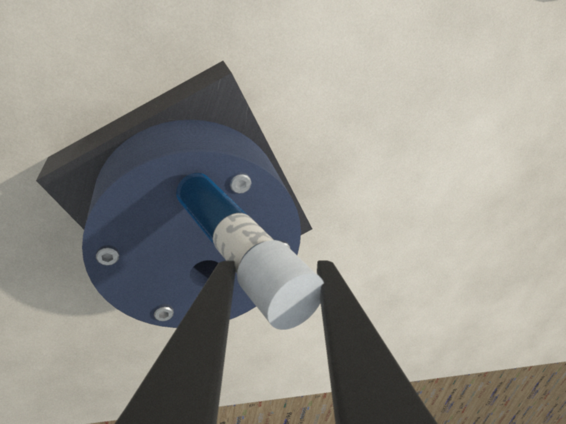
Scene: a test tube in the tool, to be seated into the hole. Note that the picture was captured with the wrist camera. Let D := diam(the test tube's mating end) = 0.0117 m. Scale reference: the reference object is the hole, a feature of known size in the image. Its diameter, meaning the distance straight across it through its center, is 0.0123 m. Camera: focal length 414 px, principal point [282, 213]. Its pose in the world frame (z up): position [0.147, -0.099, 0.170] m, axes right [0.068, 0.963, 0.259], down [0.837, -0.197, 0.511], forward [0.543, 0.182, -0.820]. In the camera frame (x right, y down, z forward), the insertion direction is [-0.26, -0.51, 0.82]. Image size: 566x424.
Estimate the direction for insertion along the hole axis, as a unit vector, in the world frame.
[0.00, 0.00, -1.00]
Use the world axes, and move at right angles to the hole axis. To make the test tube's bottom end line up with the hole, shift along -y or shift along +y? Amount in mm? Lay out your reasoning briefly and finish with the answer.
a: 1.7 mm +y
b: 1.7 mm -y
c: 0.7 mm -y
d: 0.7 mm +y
Move right ≈ -0.6 mm, along [0.03, 1.00, 0.00]
Move farther from the camera ≈ 37.3 mm, along [1.00, -0.03, 0.00]
y: -0.6 × 1.0 + 37.3 × -0.03 = -1.7 mm
Answer: b
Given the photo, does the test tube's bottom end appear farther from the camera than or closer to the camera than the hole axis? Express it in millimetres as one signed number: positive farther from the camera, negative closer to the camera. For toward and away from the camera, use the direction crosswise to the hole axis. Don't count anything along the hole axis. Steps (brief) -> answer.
Leading end at [193, 189], hole at [207, 273]
Gap along the axis ≈ 4.1 mm
Pushed straight in, it lands at [192, 183]
Its miss has a component of 91.2 px closer to the camera
Scale that way ≈ 2.45 px/mm
Offset = 91.2 / 2.45 = 37.2 mm
Answer: -37.2
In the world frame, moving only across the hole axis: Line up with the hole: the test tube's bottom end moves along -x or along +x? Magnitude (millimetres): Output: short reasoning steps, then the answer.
Move right ≈ -0.6 mm, along [0.03, 1.00, 0.00]
Move farther from the camera ≈ 37.3 mm, along [1.00, -0.03, 0.00]
x: -0.6 × 0.03 + 37.3 × 1.0 = 37.3 mm
Answer: +x, 37.3 mm
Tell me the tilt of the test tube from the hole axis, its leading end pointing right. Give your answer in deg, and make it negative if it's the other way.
-17
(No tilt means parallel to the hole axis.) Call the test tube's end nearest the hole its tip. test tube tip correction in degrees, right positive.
17
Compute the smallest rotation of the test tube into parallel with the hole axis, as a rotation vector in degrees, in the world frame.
[17, -1, 0]
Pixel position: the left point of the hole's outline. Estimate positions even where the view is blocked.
[189, 277]
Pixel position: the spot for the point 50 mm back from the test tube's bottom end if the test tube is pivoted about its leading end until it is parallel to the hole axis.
[213, 300]
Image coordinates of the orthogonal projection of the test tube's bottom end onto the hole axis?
[208, 281]
